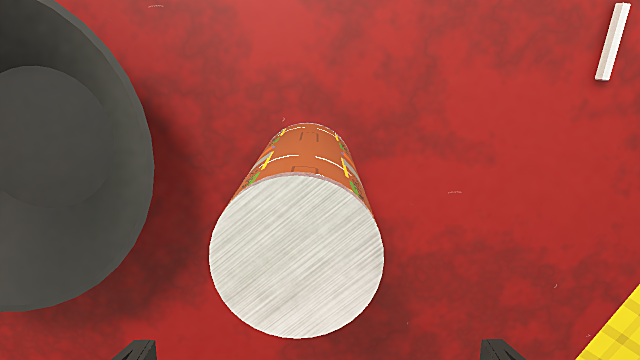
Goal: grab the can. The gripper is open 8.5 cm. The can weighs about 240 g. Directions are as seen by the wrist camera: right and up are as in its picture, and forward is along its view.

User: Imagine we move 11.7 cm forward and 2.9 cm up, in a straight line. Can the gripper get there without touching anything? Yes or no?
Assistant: Yes

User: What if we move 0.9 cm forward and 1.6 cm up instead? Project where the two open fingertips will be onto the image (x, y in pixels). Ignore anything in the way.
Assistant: (168, 284) and (468, 283)

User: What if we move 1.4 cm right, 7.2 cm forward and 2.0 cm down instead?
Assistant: (252, 336) and (454, 336)

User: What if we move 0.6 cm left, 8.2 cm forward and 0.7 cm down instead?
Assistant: (208, 298) and (400, 298)

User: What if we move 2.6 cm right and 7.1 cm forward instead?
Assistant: (280, 289) and (482, 289)

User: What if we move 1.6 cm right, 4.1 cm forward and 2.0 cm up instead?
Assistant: (243, 253) and (484, 253)

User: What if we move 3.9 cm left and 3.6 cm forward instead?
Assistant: (81, 313) and (328, 313)
